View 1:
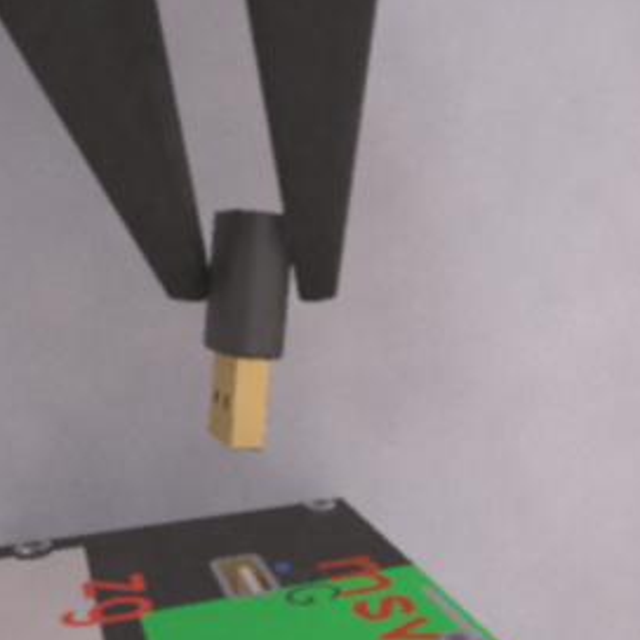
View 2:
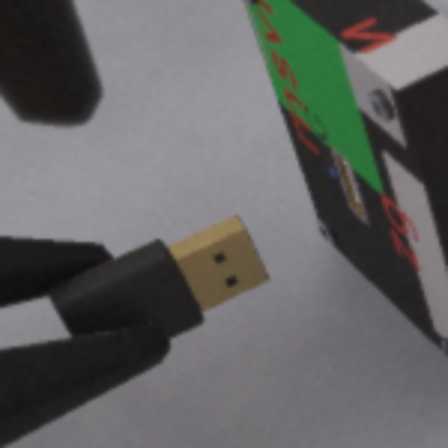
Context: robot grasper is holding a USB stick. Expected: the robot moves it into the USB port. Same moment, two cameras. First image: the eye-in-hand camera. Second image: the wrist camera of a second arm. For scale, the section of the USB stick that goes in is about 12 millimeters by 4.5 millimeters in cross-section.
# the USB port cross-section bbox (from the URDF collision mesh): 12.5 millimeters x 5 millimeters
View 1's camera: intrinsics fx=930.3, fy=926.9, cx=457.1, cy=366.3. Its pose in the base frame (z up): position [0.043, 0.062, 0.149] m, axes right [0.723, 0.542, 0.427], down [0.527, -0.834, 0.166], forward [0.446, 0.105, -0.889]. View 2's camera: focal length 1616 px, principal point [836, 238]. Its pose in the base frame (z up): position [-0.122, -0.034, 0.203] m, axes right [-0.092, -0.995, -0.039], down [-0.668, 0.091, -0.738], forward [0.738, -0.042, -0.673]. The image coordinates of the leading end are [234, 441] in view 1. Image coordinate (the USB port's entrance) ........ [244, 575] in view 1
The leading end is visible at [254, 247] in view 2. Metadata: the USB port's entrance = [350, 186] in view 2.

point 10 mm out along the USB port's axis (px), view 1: [240, 506]
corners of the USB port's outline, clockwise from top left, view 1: [216, 562], [251, 556], [273, 589], [235, 596]
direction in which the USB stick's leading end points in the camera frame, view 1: [-0.10, 0.99, 0.08]
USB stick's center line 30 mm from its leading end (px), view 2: [74, 331]
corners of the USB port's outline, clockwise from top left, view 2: [334, 151], [348, 165], [366, 221], [351, 207]
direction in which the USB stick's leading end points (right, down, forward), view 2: [0.82, -0.44, 0.36]
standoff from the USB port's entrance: 18.5 mm
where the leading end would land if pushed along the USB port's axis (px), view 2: [353, 195]
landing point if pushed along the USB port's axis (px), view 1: [240, 570]
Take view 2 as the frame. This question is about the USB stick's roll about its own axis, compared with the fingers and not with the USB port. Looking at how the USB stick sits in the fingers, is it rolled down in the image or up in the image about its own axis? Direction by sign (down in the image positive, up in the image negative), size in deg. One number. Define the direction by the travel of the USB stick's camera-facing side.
-28
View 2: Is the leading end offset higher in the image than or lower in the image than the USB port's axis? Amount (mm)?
lower, 1.6 mm
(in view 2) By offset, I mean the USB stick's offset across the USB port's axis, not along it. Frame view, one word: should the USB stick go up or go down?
up
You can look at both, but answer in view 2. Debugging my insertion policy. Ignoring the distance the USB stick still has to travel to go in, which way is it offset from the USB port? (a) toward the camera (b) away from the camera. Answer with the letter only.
b
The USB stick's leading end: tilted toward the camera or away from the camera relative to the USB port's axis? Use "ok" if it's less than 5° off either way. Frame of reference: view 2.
toward
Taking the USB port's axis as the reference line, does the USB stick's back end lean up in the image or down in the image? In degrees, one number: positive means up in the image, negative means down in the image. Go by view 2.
2
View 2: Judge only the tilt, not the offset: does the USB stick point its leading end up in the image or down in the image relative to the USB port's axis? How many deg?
down, 2°
